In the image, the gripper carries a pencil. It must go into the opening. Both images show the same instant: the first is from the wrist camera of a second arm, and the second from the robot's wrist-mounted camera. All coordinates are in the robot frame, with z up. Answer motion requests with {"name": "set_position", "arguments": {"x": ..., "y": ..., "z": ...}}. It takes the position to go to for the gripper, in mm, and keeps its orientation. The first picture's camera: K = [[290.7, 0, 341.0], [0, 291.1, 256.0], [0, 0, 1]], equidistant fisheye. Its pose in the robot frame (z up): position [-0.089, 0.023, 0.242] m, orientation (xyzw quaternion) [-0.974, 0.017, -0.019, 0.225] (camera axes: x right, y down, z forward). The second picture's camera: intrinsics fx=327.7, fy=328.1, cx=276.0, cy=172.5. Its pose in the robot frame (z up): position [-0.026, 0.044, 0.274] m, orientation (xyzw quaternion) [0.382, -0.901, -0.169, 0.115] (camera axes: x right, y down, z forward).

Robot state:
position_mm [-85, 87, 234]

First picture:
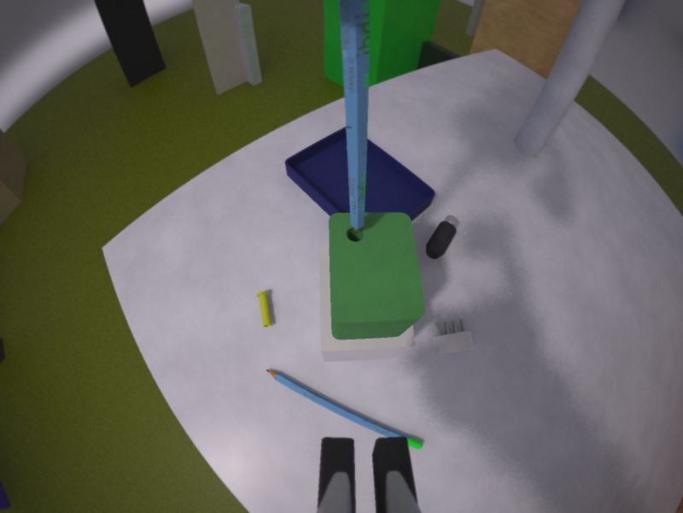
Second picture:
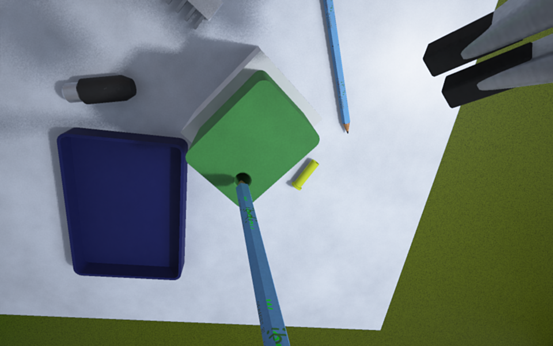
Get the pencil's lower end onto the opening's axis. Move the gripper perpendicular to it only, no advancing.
{"name": "set_position", "arguments": {"x": -86, "y": 87, "z": 234}}
